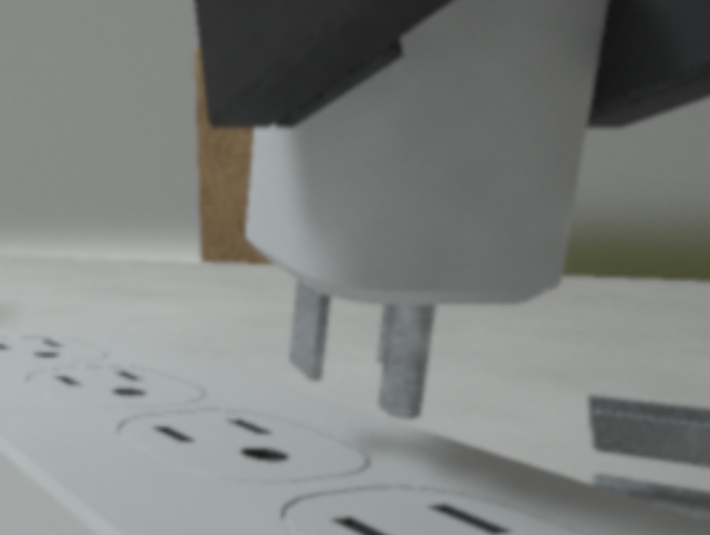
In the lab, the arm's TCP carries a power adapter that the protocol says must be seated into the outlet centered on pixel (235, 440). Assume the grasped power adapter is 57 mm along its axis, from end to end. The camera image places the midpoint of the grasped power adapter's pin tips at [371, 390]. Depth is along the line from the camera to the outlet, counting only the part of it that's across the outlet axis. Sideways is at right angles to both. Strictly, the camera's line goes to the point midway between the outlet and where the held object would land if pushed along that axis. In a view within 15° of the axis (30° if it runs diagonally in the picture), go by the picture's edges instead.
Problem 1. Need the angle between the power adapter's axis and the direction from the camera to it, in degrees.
66.8°
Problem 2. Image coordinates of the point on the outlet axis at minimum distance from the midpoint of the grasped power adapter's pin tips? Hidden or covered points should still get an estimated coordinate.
[233, 383]
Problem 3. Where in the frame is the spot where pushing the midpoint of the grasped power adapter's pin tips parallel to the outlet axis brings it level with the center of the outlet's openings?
[373, 450]
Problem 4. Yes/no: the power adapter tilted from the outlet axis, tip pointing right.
no
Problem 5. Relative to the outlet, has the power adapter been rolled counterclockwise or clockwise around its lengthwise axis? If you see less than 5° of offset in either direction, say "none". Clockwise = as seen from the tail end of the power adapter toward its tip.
clockwise
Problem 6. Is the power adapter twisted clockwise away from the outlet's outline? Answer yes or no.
Yes
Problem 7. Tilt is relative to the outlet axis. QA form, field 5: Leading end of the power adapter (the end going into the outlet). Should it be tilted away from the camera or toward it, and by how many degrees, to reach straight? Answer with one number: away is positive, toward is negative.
-11.6°
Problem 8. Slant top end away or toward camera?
away
